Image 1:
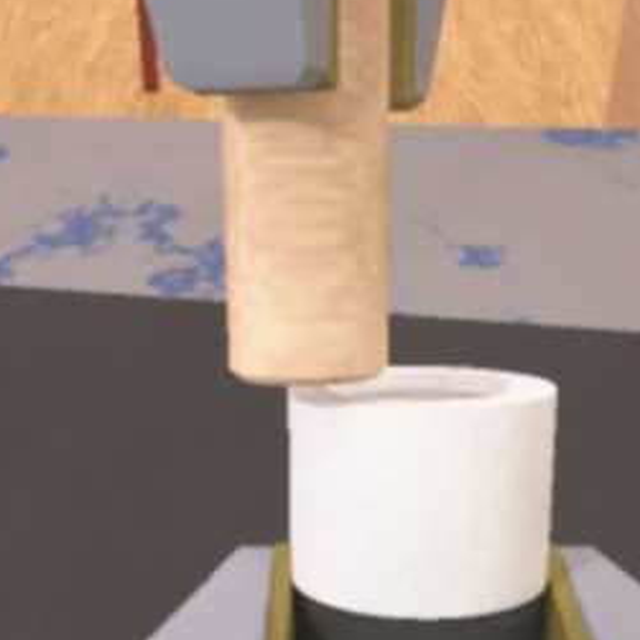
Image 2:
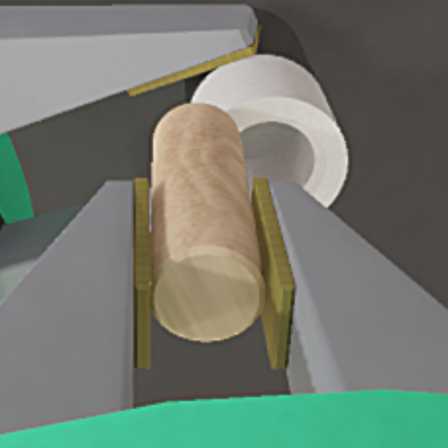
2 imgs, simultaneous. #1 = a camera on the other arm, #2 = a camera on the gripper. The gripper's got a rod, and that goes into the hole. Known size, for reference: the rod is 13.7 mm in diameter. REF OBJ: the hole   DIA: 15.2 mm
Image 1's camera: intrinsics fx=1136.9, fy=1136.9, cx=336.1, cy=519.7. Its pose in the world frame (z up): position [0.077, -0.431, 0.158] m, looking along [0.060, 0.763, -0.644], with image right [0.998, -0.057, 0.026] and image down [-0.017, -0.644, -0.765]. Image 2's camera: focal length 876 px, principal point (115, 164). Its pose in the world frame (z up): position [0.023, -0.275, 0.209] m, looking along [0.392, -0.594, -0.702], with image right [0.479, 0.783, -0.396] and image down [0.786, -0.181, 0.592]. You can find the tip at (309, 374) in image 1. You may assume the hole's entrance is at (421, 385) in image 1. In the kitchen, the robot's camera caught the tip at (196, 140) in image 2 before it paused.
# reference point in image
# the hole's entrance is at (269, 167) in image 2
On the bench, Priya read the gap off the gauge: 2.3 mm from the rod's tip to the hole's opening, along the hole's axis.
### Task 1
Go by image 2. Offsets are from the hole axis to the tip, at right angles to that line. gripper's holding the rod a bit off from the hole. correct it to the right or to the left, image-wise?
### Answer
to the right
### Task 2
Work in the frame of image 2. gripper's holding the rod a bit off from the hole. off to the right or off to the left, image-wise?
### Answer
to the left
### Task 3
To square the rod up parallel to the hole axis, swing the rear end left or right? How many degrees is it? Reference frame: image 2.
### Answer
1° right
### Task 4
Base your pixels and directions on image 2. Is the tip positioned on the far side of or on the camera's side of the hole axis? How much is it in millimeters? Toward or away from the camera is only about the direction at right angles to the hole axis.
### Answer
8 mm to the camera's side
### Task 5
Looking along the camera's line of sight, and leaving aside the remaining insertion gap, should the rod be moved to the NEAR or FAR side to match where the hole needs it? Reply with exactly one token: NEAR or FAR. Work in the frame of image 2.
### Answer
FAR
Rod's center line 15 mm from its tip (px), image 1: (306, 195)
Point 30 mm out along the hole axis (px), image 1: (428, 46)
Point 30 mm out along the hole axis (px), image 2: (297, 271)
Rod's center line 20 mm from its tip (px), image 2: (200, 203)
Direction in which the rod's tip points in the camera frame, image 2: [0.05, -0.46, 0.88]
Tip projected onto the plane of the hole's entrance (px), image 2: (196, 134)
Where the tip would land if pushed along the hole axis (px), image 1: (309, 400)
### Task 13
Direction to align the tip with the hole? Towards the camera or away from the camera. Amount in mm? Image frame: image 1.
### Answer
9 mm away
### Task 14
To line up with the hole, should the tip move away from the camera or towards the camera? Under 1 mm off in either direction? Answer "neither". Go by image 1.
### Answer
Away
